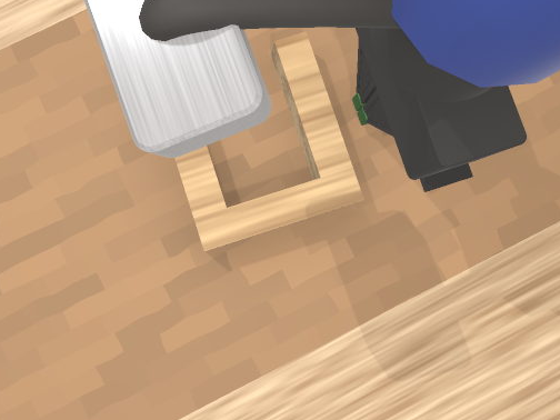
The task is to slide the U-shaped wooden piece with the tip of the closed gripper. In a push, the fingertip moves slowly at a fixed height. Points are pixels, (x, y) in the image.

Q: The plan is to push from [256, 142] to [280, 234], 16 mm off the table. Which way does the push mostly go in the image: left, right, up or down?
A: down

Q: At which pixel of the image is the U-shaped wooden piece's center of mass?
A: [259, 157]

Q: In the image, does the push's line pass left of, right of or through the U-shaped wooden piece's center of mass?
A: Through it

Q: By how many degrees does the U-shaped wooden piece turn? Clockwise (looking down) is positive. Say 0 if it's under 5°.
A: 0
